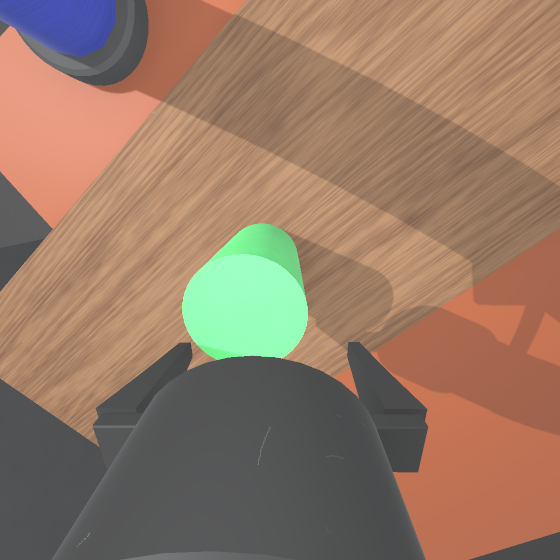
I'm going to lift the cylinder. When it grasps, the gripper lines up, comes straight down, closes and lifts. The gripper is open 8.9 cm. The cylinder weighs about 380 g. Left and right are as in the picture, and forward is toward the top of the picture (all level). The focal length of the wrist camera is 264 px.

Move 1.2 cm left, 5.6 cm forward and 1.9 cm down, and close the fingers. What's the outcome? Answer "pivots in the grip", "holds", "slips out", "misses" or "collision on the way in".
slips out

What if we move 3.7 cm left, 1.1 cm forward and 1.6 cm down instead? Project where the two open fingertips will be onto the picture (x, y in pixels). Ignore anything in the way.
(139, 318) and (282, 317)

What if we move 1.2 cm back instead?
(193, 366) and (345, 366)
